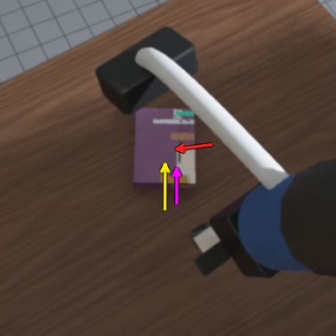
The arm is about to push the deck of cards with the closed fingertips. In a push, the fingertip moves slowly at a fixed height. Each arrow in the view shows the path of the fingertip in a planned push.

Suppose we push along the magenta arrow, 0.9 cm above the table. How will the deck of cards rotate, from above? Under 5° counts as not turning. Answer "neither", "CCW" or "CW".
CCW
